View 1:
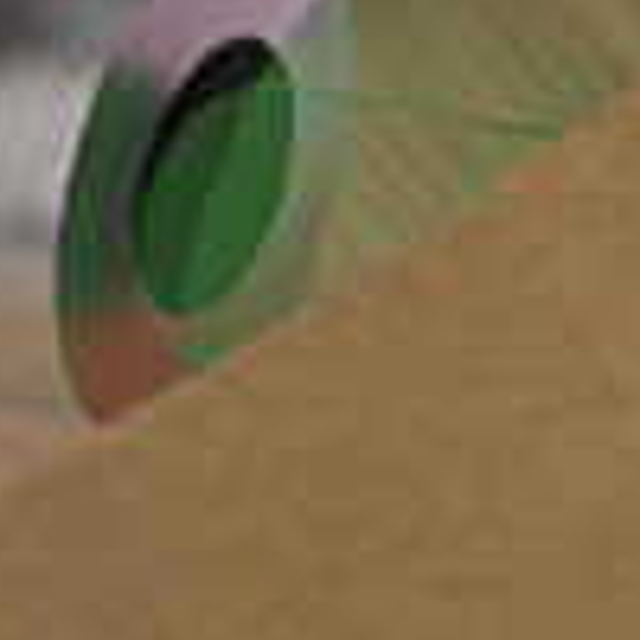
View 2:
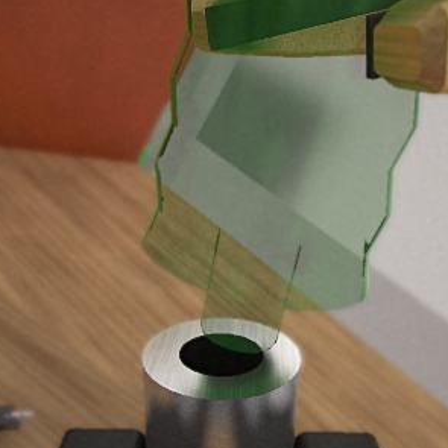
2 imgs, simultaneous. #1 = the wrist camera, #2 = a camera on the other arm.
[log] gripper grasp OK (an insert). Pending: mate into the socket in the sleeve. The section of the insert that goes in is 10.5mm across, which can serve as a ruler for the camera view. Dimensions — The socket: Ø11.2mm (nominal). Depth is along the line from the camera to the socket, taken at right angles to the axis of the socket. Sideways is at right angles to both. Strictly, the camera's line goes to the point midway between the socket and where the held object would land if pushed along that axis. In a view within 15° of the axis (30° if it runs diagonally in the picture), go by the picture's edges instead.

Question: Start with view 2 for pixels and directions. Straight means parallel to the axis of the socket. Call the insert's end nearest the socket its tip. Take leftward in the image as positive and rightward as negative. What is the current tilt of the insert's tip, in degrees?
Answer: 10°
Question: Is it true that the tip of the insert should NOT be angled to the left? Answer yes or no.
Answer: yes
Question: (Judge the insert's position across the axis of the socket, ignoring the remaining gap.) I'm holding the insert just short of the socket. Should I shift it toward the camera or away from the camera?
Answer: I should shift it toward the camera.
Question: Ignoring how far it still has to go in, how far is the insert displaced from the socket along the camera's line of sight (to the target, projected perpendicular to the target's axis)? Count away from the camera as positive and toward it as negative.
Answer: +1.4 mm
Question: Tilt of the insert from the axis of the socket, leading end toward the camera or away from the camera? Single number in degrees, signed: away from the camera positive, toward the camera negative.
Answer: -1
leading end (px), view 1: (231, 217)
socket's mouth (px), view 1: (217, 174)
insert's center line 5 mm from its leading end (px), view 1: (333, 238)
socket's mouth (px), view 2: (221, 353)
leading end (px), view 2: (238, 333)
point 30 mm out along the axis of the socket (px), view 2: (224, 122)
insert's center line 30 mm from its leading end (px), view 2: (290, 105)
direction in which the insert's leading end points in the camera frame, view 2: [-0.19, 0.93, 0.30]
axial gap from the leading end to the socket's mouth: 2.3 mm
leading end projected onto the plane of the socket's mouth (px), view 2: (237, 348)
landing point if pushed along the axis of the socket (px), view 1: (179, 208)
